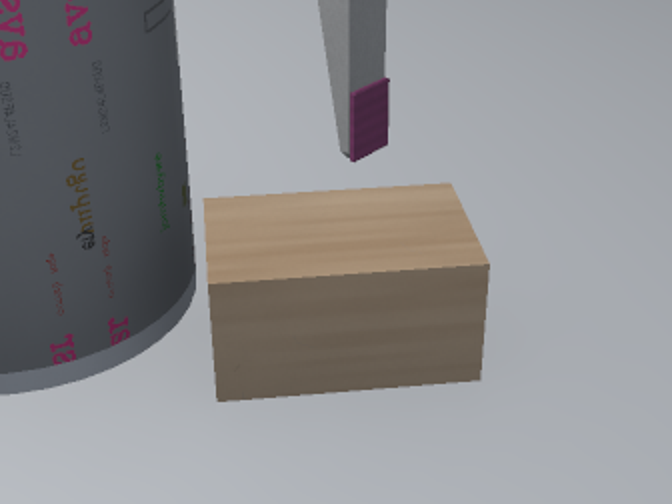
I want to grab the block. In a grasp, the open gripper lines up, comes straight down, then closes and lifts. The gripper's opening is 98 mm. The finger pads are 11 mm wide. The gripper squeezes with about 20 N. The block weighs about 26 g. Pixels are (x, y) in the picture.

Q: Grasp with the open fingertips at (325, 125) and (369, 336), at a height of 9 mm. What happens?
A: A finger hits the block on the way in.
